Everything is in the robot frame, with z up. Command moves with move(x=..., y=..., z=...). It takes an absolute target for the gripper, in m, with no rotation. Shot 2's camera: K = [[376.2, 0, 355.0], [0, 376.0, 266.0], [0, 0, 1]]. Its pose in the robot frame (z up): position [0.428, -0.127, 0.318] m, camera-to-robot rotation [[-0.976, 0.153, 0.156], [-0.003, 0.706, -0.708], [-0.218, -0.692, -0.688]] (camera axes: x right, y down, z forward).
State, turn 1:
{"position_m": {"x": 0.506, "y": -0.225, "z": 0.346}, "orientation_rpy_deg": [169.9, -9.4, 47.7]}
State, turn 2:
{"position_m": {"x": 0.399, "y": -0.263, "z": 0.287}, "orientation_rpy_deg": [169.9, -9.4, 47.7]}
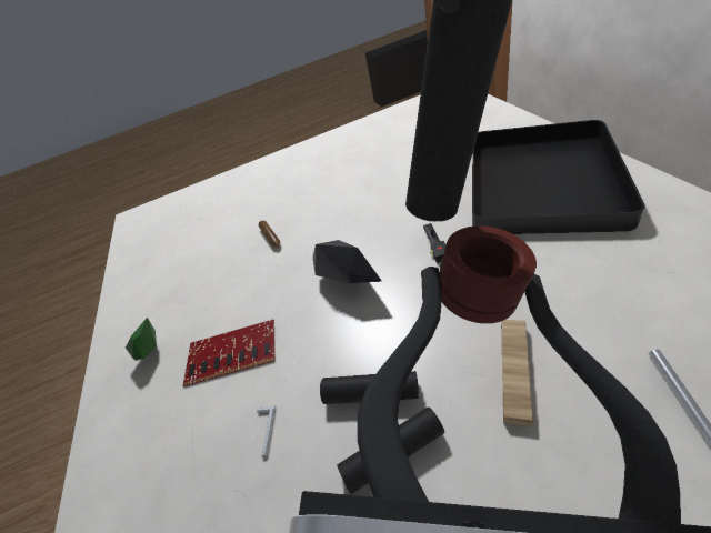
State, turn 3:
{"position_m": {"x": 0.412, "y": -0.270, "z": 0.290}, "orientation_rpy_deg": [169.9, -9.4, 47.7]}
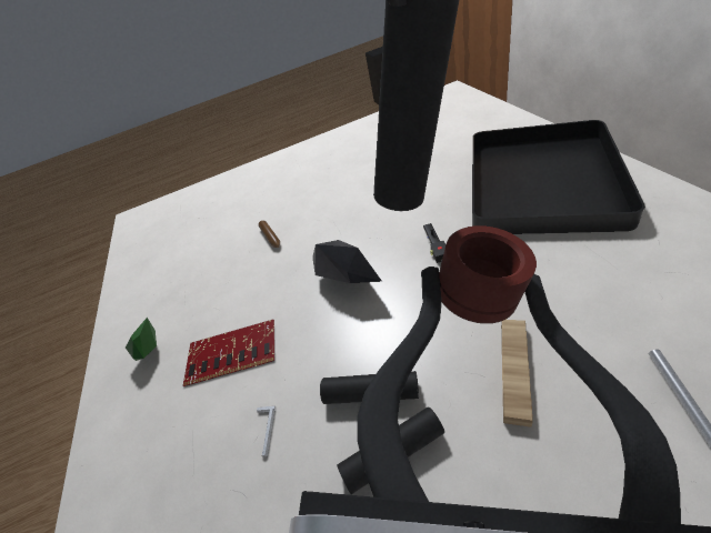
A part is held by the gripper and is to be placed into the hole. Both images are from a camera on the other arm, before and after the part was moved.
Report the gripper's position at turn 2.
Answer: {"x": 0.399, "y": -0.263, "z": 0.287}
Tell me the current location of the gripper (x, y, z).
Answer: {"x": 0.412, "y": -0.270, "z": 0.290}
